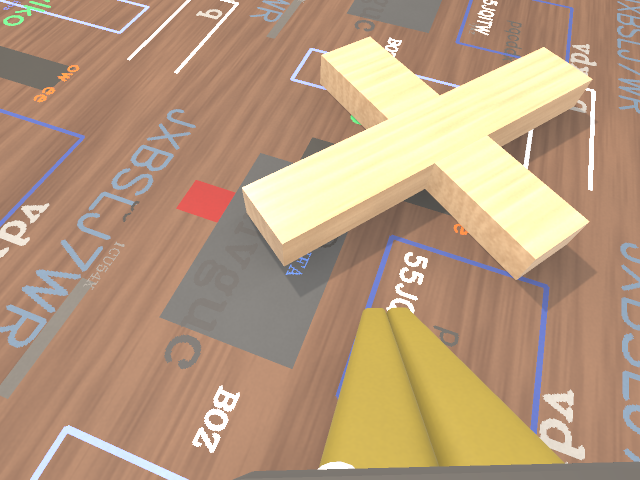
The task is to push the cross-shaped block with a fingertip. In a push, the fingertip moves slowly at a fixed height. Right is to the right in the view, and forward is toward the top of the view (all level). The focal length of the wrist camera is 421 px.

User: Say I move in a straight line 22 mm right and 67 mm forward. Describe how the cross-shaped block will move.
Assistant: It slides along with almost no turn.

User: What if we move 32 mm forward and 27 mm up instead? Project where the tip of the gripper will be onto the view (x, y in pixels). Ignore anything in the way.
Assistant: (392, 155)
